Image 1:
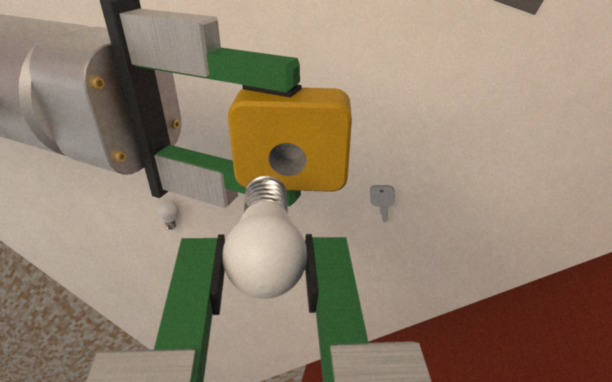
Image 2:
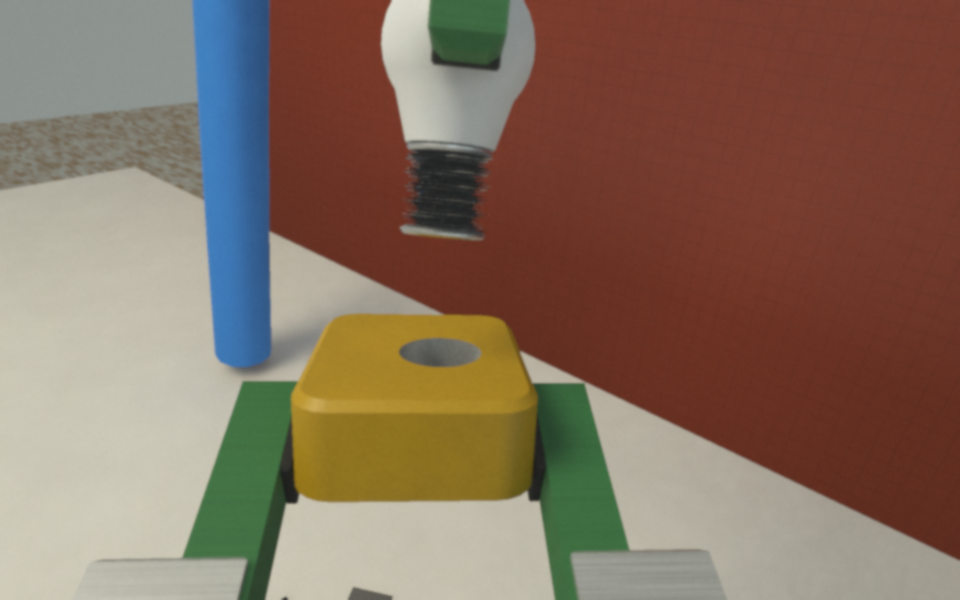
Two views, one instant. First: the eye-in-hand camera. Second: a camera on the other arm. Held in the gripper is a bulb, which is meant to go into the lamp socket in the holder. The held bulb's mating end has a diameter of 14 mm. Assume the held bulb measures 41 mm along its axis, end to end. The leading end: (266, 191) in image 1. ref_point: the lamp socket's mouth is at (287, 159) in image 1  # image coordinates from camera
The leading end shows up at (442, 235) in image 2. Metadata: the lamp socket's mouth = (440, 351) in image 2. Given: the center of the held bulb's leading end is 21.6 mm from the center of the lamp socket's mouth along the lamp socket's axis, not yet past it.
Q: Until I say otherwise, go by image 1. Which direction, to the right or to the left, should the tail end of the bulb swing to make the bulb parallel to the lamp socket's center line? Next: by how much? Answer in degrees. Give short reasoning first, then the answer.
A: Leading end at (266, 191)
30 mm back along its center line: (265, 258)
If it were straight, that would be at (250, 253)
The difference has a component of 15.3 px to the right
At about 3.65 px/mm, that's 15.3 / 3.65 = 4.2 mm
Its tail end leans asin(4.2 / 30) = 8° that way, so its leading end points to the left
Answer: left, 8 degrees

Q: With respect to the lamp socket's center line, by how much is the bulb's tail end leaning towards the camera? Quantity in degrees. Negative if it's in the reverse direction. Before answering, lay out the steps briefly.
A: If it were straight, the bulb would be seen about 36° from end-on
It's seen about 38° from end-on
Its tail end leans 38 - 36 = 2° further from the camera, so its leading end points nearer to the camera
Answer: -2

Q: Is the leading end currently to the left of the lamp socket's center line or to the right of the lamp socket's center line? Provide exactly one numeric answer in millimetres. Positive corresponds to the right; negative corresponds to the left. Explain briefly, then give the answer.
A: Leading end at (266, 191), lamp socket at (287, 159)
Gap along the axis ≈ 21.6 mm
Pushed straight in, it lands at (274, 159)
Its miss has a component of 13.1 px to the left
Scale that way ≈ 2.64 px/mm
Offset = 13.1 / 2.64 = 5.0 mm
Answer: -5.0
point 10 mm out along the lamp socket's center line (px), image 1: (284, 173)
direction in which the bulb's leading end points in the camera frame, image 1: [-0.07, -0.62, 0.78]
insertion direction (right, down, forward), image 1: [0.06, -0.57, 0.82]
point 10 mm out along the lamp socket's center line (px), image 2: (441, 297)
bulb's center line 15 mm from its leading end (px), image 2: (450, 140)
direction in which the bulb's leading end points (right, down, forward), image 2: [-0.09, 0.99, 0.14]
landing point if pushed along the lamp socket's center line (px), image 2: (439, 362)
